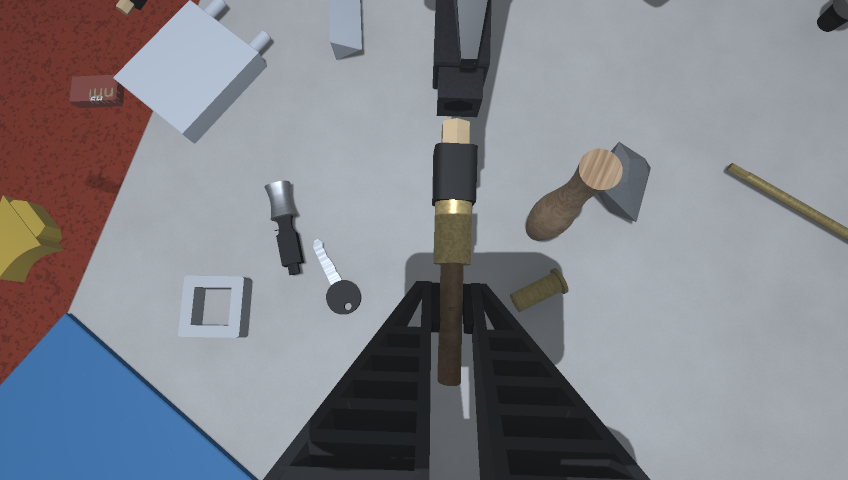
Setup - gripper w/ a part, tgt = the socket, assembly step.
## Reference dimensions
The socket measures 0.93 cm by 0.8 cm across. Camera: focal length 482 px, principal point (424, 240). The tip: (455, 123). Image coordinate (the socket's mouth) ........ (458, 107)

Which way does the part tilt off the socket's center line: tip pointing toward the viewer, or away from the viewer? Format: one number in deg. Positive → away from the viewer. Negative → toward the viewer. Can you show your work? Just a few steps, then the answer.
If it were straight, the part would be seen about 70° from end-on
It's seen about 70° from end-on
Its tail end leans 70 - 70 = 0°
Final answer: 0
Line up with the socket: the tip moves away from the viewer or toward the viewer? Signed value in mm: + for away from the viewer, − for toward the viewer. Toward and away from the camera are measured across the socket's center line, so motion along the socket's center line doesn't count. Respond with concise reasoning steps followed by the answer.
Tip at (455, 123), socket at (458, 107)
Gap along the axis ≈ 5.4 mm
Pushed straight in, it lands at (456, 103)
Its miss has a component of 4.1 px toward the viewer
Scale that way ≈ 1.46 px/mm
Offset = 4.1 / 1.46 = 2.8 mm
Final answer: 2.8
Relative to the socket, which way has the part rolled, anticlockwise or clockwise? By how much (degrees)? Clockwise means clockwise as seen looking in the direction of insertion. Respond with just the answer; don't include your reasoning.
3° clockwise
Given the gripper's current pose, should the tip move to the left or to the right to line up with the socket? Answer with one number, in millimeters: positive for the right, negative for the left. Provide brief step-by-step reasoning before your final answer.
Tip at (455, 123), socket at (458, 107)
Gap along the axis ≈ 5.4 mm
Pushed straight in, it lands at (456, 103)
Its miss has a component of 2.4 px to the left
Scale that way ≈ 3.75 px/mm
Offset = 2.4 / 3.75 = 0.6 mm
Final answer: 0.6
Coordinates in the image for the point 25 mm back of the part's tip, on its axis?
(453, 217)
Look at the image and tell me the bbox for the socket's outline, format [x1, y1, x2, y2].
[443, 101, 474, 113]
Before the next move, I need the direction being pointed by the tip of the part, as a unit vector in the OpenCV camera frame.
[0.03, -0.99, 0.11]
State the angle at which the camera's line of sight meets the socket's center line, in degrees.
68
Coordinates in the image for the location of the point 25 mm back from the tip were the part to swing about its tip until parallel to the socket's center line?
(452, 217)
